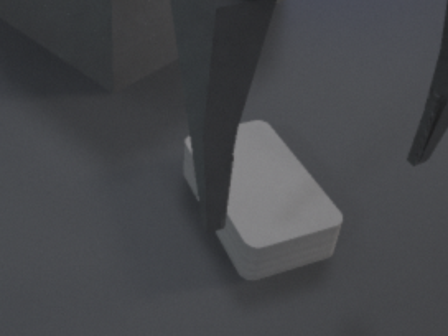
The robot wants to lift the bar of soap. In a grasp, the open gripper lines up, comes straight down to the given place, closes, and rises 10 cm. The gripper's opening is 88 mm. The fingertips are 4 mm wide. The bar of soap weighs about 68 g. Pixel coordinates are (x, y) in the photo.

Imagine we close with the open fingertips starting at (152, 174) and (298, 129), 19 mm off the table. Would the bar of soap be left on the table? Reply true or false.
false
